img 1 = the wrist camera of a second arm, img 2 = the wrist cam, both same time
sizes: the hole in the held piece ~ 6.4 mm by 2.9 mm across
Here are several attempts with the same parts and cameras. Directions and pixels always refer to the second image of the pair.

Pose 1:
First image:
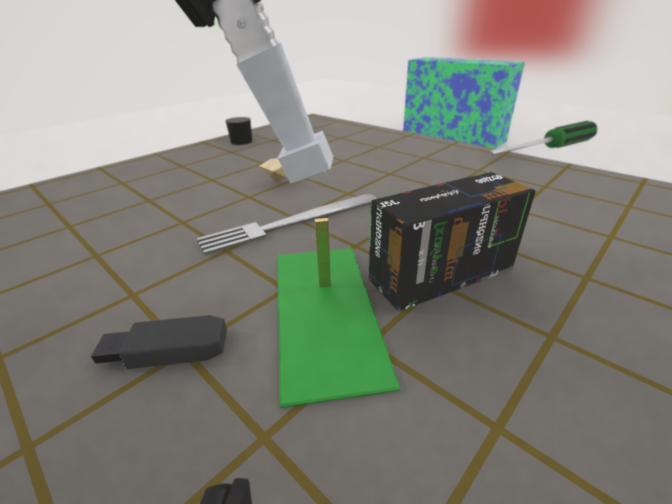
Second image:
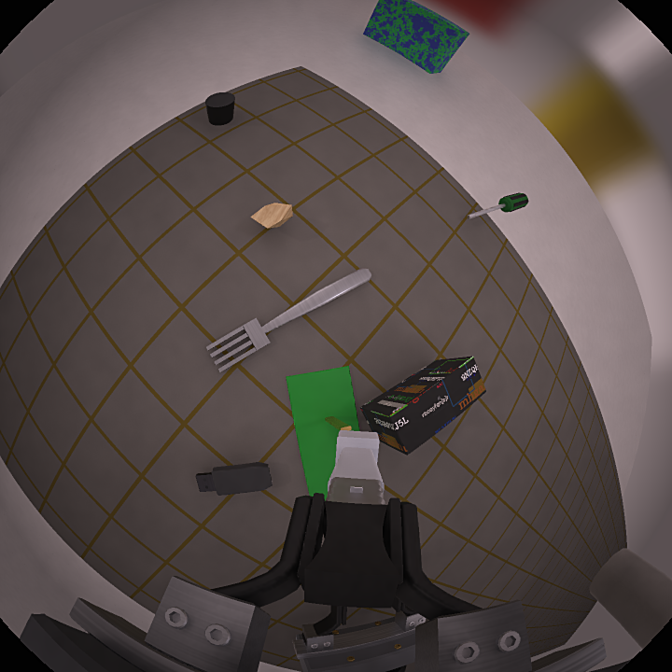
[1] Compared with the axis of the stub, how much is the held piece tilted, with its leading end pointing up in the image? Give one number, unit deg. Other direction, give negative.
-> 3

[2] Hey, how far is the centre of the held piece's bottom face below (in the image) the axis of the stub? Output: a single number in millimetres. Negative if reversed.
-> 3.0

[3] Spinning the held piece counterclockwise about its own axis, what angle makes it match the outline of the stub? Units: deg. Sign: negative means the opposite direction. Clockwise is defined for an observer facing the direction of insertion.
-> 13

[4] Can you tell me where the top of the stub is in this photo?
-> [346, 429]

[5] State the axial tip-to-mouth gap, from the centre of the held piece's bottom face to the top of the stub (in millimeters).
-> 24.2

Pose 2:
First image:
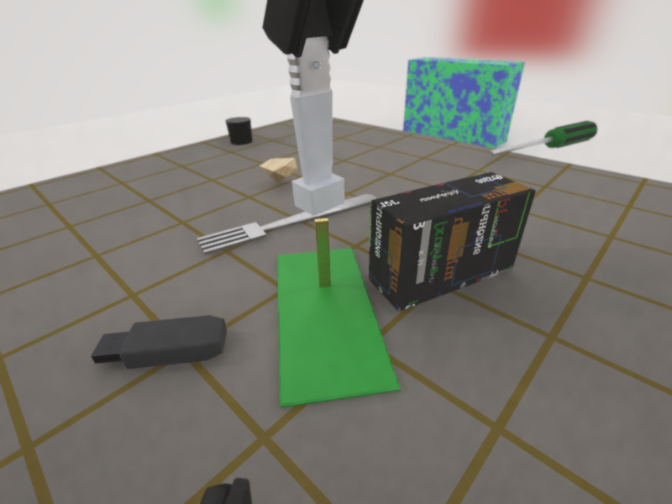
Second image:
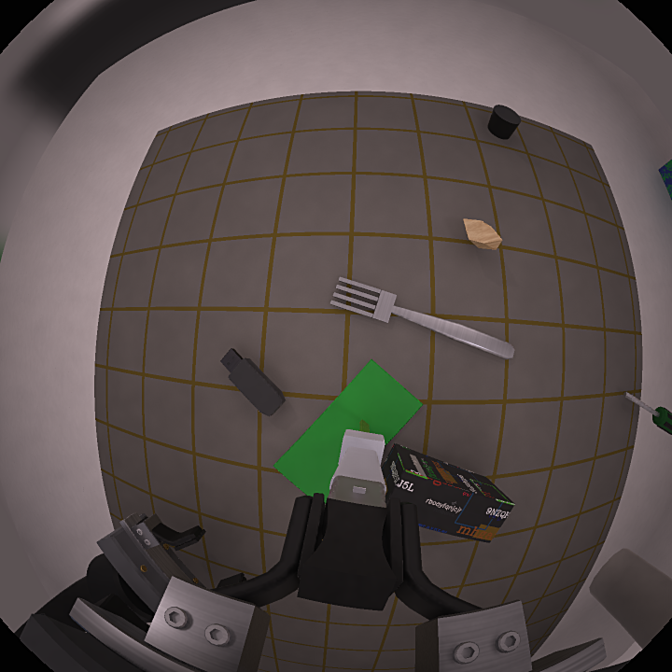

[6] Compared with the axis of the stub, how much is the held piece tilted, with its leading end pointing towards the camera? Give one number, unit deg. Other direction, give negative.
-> 0

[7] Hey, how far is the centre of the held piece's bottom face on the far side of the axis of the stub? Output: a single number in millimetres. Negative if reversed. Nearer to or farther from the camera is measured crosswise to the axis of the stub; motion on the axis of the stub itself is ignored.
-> 0.5

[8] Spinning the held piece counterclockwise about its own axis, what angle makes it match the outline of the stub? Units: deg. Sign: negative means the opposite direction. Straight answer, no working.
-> -32

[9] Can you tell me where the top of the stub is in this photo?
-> [364, 440]

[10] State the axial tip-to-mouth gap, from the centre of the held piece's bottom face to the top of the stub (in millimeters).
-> 8.2

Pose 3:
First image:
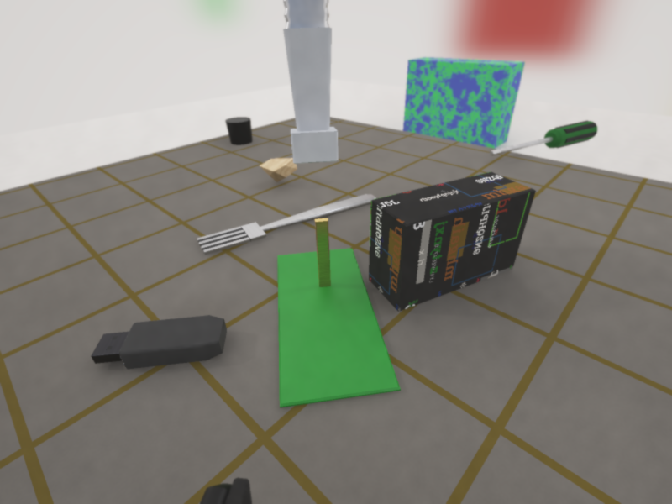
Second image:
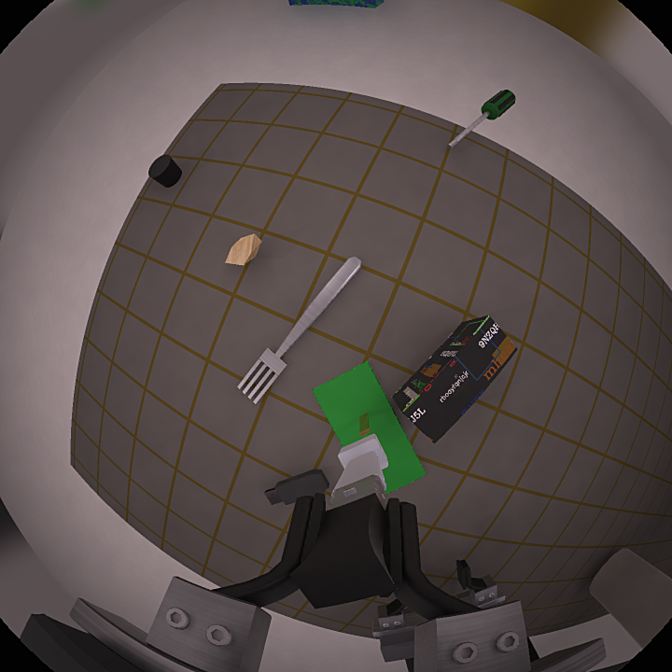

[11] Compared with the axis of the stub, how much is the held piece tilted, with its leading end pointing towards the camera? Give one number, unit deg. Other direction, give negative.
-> -7

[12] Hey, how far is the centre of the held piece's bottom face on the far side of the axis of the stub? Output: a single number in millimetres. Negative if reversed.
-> 1.5

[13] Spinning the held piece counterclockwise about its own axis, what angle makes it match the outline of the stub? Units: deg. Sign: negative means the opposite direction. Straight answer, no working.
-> 1

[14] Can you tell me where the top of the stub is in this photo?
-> [364, 432]

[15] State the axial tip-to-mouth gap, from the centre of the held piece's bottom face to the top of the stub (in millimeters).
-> 28.1

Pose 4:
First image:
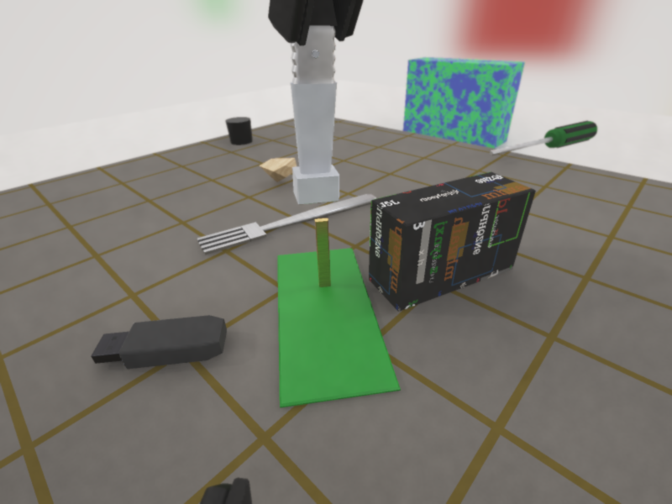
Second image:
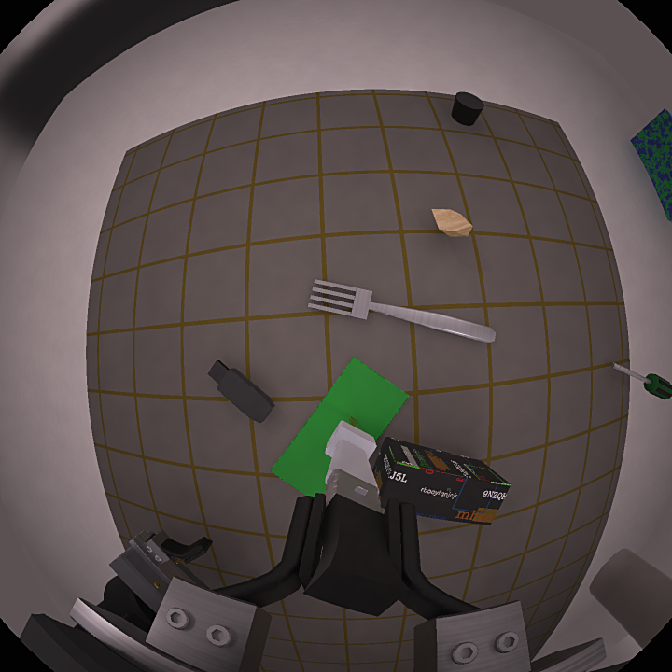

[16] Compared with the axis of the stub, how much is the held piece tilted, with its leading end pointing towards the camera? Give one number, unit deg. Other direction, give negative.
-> 1

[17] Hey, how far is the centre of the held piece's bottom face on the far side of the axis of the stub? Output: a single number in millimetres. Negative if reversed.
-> -1.1

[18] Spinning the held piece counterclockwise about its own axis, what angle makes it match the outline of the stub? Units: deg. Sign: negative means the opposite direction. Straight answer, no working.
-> -6

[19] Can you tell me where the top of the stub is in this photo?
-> [353, 436]

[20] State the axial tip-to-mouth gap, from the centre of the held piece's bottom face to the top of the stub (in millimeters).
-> 11.4

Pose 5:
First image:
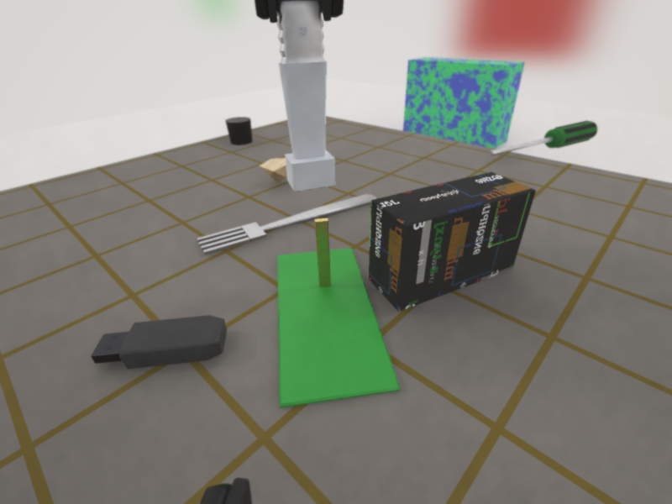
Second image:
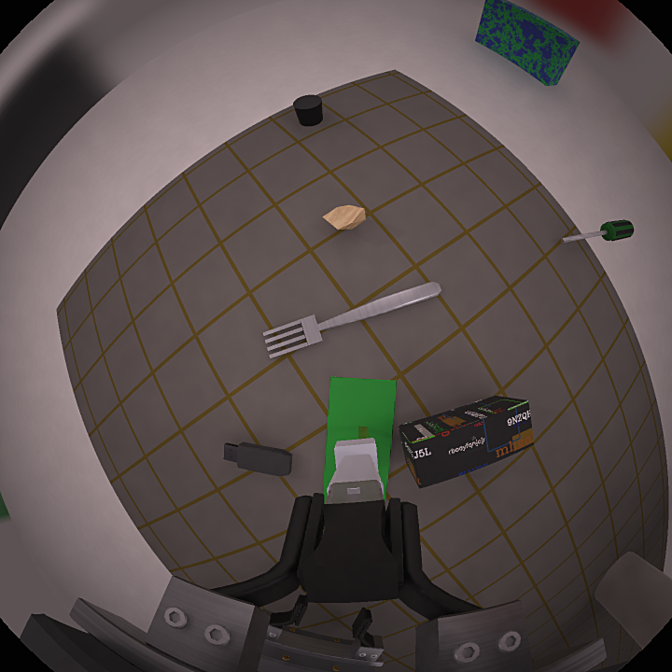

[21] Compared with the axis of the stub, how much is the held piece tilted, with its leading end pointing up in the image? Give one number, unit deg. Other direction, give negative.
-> -2

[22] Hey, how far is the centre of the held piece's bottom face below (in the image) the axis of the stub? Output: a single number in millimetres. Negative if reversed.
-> 0.7

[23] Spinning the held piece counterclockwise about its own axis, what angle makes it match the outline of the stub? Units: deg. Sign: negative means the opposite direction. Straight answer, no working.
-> -10

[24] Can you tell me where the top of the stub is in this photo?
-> [363, 442]

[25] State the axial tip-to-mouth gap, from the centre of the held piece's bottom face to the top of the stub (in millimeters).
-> 18.0
